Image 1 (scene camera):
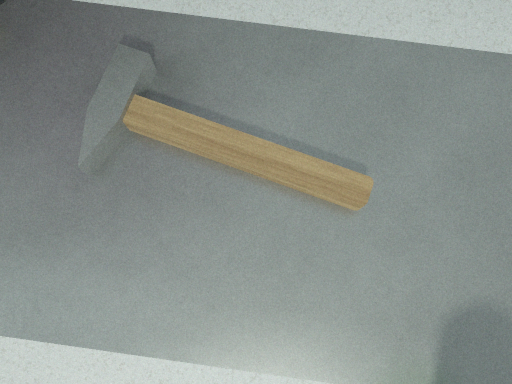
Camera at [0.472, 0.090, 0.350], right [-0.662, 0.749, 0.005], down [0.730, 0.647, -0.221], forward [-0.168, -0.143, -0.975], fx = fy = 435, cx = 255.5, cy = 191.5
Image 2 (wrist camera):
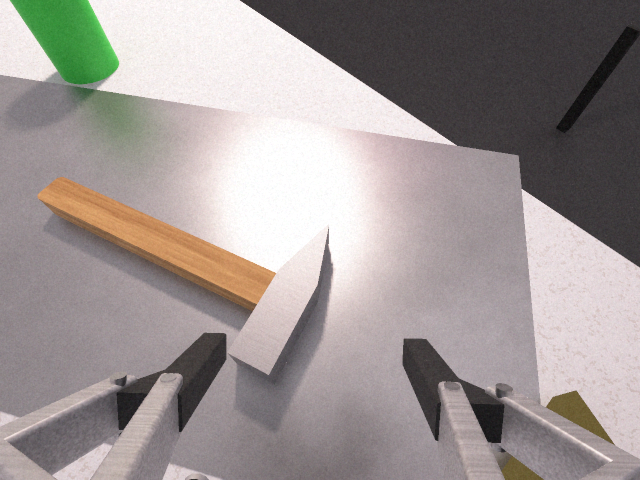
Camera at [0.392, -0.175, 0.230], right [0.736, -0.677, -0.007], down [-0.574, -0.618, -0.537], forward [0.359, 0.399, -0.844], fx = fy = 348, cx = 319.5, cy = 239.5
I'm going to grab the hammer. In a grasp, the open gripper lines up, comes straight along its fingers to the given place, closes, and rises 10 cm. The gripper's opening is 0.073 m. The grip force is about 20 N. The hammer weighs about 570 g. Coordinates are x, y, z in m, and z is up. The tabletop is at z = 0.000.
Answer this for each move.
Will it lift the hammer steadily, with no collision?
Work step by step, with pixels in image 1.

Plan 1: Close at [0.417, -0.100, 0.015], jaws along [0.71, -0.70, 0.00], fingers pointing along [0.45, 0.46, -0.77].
Open fingertips: [84, 87] and [171, 82]
Their height above the table: 0.015 m
Way in: clear.
The fingers overlap it by 0.022 m from their tips.
Width at the pads: 0.039 m
Once gripped, the pads press on it head-on.
Weight: about 570 g
Center of mass: [131, 107]
The pads can hold that.
Answer: Yes
